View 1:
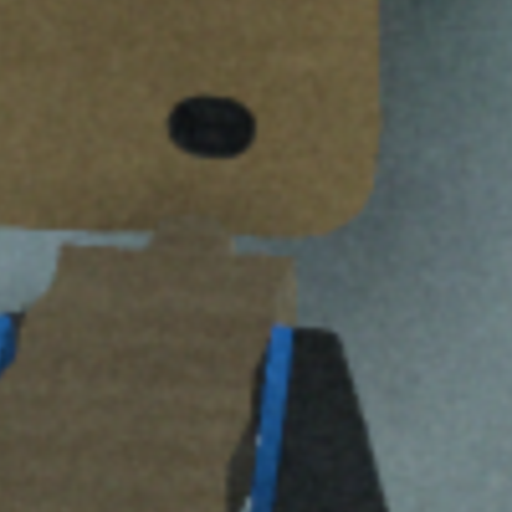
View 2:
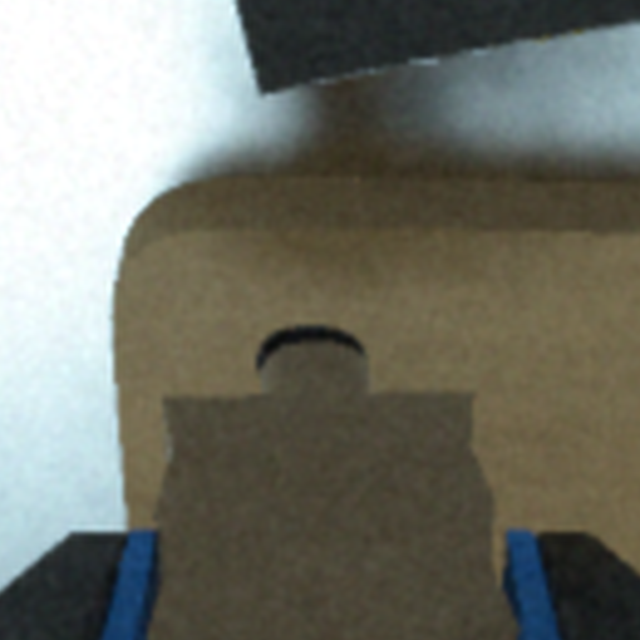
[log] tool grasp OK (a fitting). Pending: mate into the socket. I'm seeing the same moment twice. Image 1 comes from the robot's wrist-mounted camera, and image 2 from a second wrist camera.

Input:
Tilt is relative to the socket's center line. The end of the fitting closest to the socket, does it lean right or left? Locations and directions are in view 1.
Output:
It leans right.
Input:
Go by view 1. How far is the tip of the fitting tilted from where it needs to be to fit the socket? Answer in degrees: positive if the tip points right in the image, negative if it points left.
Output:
+2°
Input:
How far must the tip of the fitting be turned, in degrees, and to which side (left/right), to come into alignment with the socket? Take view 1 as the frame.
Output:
2 degrees, left
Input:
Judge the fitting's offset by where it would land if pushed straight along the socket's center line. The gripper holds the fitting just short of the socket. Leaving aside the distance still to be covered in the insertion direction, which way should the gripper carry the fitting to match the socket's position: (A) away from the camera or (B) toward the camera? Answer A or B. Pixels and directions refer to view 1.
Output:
B
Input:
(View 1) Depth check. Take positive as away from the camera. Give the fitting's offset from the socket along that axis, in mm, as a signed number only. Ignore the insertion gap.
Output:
+5.9
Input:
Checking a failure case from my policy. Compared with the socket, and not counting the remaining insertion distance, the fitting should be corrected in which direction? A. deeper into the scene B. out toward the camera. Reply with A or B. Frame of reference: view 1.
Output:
B
